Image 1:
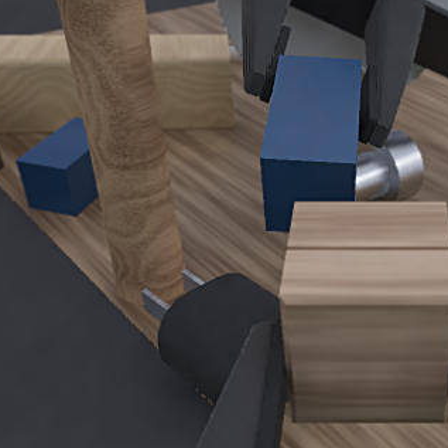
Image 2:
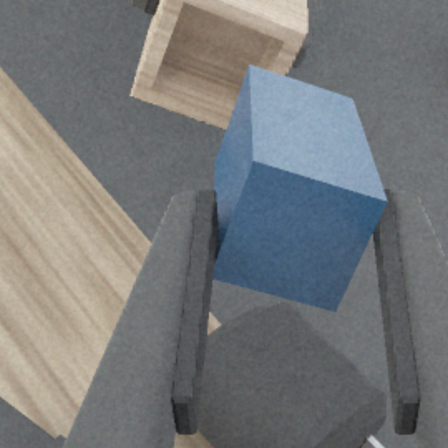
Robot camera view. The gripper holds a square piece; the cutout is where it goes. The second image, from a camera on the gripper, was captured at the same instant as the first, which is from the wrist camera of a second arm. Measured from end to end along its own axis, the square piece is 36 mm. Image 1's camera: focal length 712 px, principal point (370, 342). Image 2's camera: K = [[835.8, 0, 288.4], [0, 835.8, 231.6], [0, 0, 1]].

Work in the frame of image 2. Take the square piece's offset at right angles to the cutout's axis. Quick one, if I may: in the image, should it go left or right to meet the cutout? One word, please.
left
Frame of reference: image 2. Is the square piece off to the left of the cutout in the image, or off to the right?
It's off to the right.
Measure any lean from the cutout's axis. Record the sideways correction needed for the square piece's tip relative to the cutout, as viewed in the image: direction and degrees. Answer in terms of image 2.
Right, 2°
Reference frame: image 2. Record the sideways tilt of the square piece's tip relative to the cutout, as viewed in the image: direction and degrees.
Left, 2°
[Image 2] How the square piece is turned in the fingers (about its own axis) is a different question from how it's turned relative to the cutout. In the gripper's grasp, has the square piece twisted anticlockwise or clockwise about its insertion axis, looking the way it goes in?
Clockwise
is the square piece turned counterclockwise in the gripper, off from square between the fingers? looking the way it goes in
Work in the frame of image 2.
no
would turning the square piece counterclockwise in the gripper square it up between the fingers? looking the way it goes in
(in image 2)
yes
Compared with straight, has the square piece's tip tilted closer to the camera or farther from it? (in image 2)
Farther from the camera.
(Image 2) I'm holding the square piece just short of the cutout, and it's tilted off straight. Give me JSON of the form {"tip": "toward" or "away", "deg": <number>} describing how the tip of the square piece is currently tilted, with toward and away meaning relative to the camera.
{"tip": "away", "deg": 11}
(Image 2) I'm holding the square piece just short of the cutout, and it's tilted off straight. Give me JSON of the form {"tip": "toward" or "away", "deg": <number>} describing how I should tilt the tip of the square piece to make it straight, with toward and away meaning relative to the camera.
{"tip": "toward", "deg": 11}
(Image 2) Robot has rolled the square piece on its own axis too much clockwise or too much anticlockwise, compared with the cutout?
anticlockwise
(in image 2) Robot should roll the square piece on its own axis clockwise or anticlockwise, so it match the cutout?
clockwise
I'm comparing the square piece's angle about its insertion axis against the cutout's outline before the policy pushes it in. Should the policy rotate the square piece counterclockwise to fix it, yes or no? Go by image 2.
No.
